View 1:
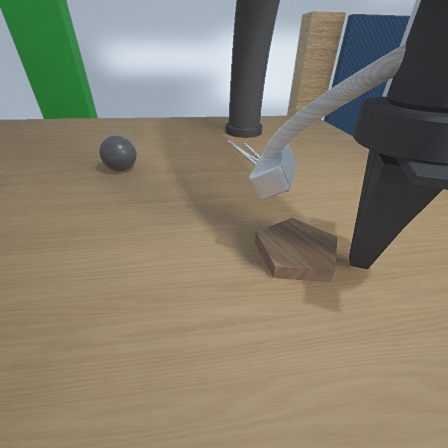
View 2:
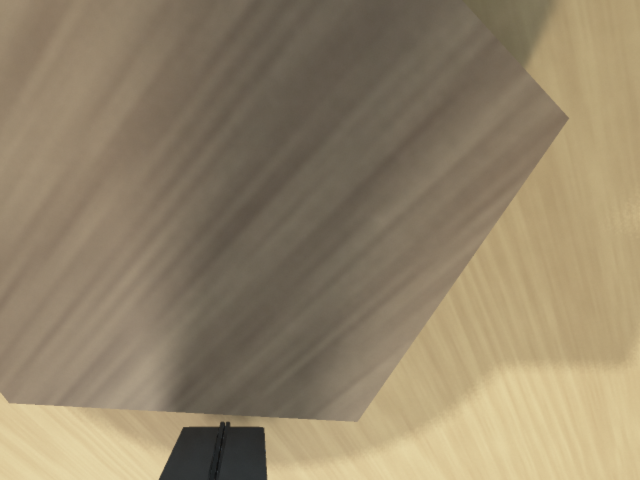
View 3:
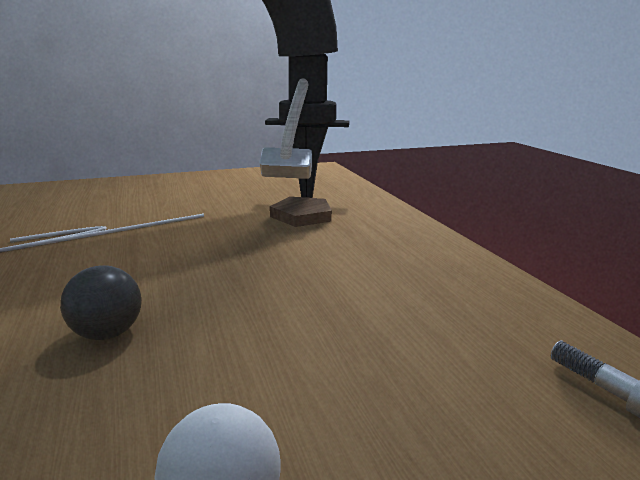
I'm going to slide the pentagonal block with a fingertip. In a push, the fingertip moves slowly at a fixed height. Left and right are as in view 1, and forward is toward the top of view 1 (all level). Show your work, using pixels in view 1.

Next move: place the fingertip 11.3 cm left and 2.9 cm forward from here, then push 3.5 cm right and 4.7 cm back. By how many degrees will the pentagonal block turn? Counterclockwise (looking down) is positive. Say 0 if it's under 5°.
Center of mass: (297, 248)
Path: (238, 242) to (279, 276)
Looking along the push, its line passes 4.0 cm right of the center of mass.
Pushing on the right turns it counterclockwise.
Answer: 18
